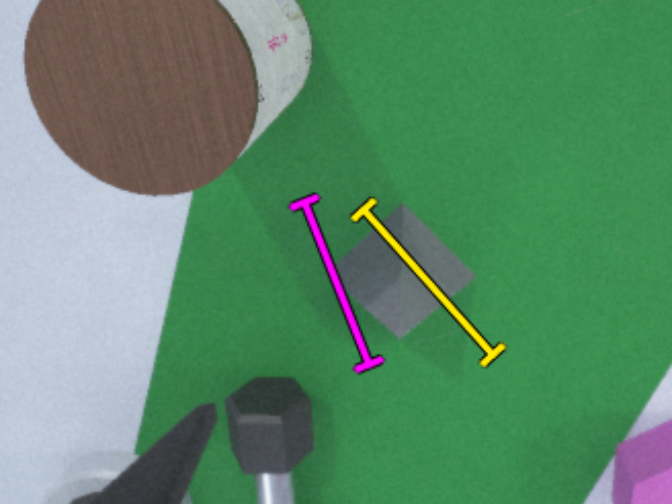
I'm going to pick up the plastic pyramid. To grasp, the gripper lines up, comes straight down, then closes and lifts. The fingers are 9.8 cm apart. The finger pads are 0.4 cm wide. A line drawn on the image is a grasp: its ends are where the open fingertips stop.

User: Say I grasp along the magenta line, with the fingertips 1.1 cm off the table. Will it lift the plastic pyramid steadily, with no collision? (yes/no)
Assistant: no
